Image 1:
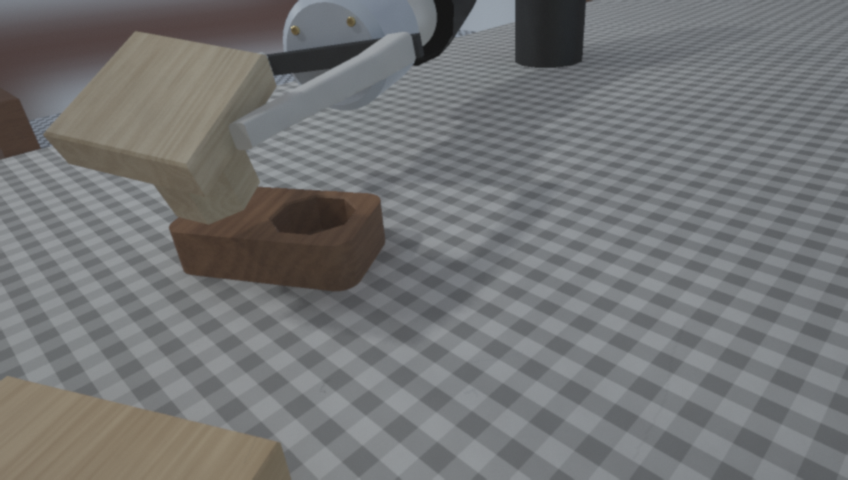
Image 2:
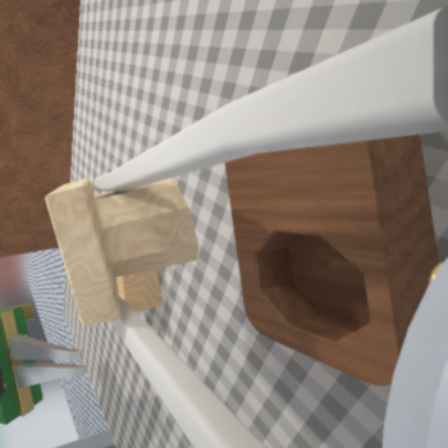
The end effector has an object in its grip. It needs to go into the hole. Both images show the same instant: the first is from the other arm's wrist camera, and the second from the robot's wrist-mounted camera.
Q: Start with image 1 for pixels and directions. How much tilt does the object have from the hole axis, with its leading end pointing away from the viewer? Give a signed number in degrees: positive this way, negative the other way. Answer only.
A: 26
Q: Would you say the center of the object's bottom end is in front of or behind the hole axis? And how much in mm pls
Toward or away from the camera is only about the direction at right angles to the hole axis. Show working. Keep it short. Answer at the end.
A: Image 1: leading end at (214,186), hole at (313,213)
Image 2: leading end at (181,217), hole at (302,283)
Let g be the gap along the axis, d the offset away from image 1's camera, and s the offset to the right in image 1
s ≈ -39.8 mm
In image 1 it looks 18.6 mm out along the axis: 0.9 g + 0.43 d + 0.04 s = 18.6
In image 2 it looks 27.5 mm out along the axis: 0.65 g - 0.75 d - 0.11 s = 27.5
Solving: g = 26.3 mm, d = -8.1 mm
So: In front, 8.1 mm
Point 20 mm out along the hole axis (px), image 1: (306,175)
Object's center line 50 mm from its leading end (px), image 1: (162,98)
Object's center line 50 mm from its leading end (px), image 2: (76,242)
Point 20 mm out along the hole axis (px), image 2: (260,293)
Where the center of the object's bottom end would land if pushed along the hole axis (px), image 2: (228,209)
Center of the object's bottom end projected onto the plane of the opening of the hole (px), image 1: (229,239)
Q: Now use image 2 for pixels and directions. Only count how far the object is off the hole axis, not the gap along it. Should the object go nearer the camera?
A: Yes
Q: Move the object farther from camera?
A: No
